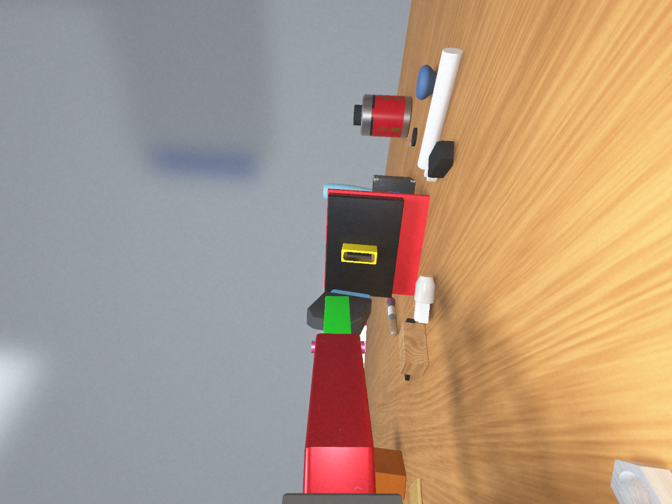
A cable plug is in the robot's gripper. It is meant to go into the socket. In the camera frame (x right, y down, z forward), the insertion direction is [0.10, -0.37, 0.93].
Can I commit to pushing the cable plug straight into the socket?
Not yet. Swing the cable plug's back end 11.8 degrees right and 9.1 degrees away from the camera, pivoting on its tip. Shift the cable plug 3.0 mm right. Then guide it straight in.

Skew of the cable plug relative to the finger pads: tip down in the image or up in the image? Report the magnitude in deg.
Unclear from this view: somewhere between 24.0 degrees up and 27.0 degrees down. A closer look or another angle would help.
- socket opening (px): x=359, y=257
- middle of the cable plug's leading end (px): x=350, y=297
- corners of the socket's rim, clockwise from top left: x=343, y=251, x=375, y=254, x=374, y=262, x=343, y=260
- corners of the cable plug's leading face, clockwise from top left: x=331, y=288, x=371, y=294, x=370, y=305, x=331, y=299
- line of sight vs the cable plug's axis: 24.9 degrees
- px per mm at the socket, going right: 1.2
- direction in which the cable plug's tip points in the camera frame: [0.29, -0.19, 0.94]
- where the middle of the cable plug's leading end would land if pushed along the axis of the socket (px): x=355, y=256
